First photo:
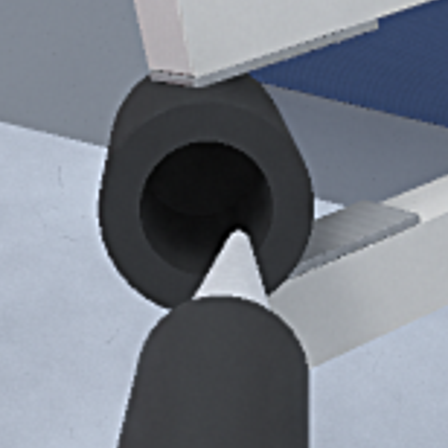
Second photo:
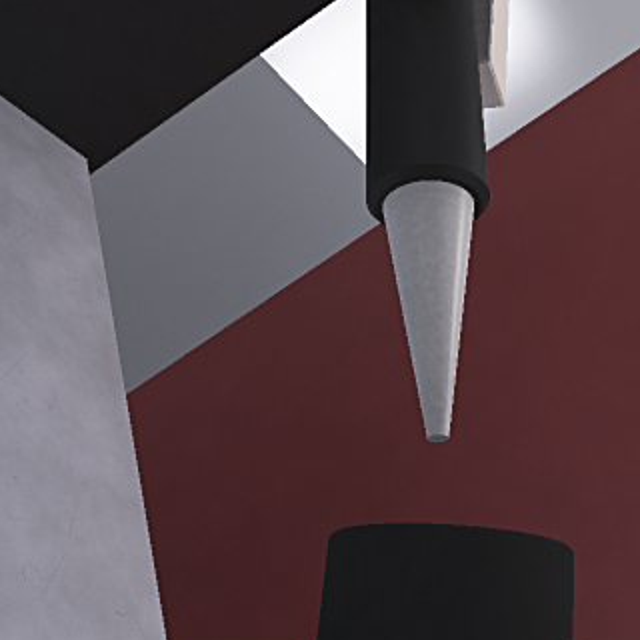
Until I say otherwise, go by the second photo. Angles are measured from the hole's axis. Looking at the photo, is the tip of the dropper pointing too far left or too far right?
It's pointing too far right.
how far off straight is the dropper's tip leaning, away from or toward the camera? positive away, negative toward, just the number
-8°
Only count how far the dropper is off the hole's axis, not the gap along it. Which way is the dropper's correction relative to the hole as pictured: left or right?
Right
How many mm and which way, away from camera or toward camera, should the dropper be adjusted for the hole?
2.7 mm away from the camera.
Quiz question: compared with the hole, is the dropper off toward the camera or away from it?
Toward it
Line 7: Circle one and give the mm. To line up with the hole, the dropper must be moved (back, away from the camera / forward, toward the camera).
Back, away from the camera, 2.7 mm
